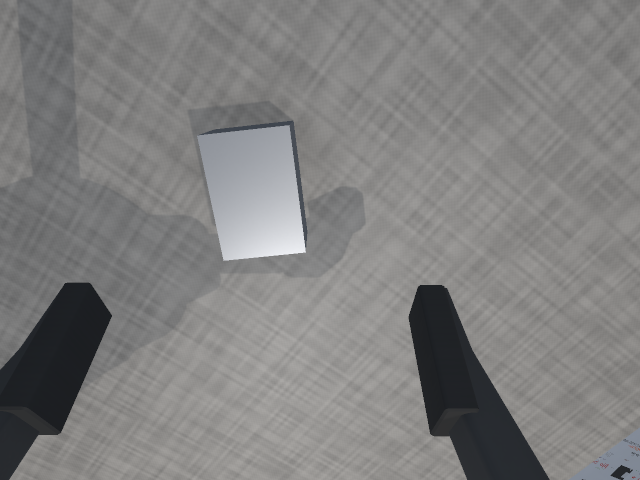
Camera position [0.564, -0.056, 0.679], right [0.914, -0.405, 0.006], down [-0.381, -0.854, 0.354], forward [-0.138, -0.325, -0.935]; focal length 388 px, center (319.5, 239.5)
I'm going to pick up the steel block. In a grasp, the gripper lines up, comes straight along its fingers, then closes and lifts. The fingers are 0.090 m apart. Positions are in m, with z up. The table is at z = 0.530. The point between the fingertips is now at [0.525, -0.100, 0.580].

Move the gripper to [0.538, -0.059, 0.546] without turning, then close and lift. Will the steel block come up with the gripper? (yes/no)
yes

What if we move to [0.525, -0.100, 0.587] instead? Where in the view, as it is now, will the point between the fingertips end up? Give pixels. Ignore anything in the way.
[254, 314]

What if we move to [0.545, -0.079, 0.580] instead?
[285, 209]

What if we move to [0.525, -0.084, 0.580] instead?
[232, 254]

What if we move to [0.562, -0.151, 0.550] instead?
[410, 333]

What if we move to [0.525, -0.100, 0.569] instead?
[263, 284]

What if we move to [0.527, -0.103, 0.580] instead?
[267, 304]

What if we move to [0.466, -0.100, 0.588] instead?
[74, 386]
